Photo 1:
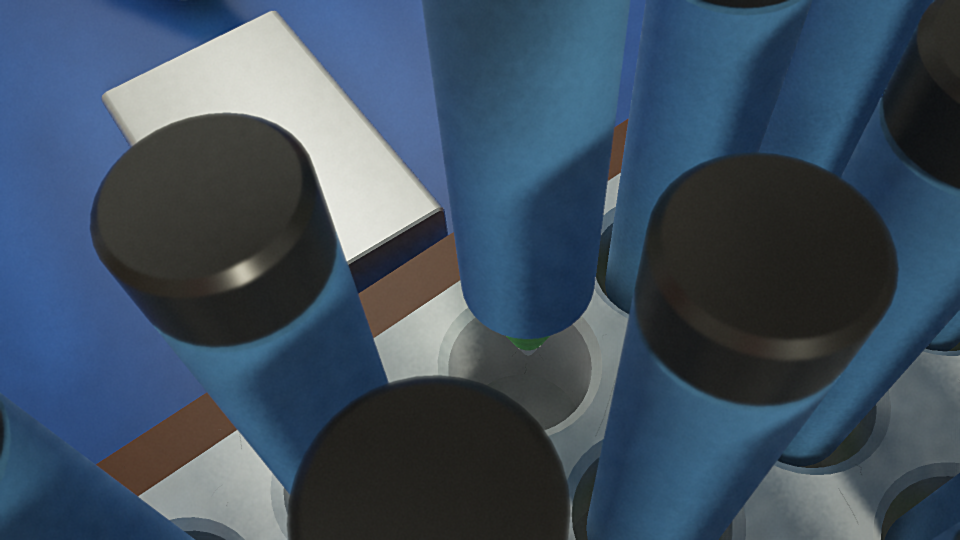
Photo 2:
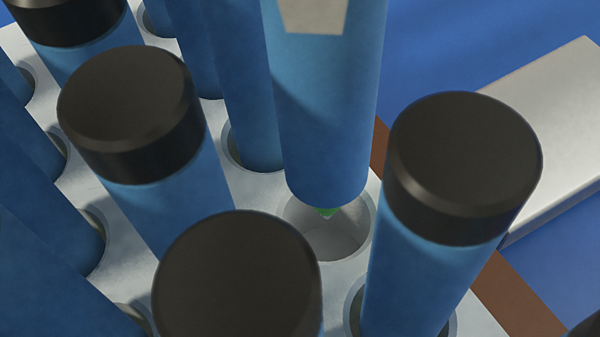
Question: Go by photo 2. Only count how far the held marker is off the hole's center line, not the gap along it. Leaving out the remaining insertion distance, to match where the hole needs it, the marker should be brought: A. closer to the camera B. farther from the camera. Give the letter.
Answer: B
